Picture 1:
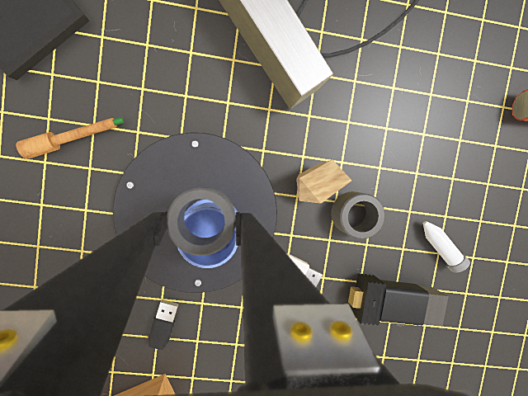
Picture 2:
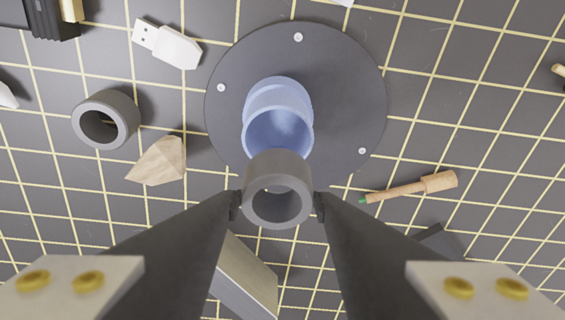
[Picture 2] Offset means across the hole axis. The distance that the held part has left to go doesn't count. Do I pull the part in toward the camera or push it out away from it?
Pull it in toward the camera, 13.0 mm.

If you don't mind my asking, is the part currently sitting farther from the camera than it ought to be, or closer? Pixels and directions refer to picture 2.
farther

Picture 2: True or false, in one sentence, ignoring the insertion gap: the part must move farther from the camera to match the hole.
False, it must not move farther from the camera.
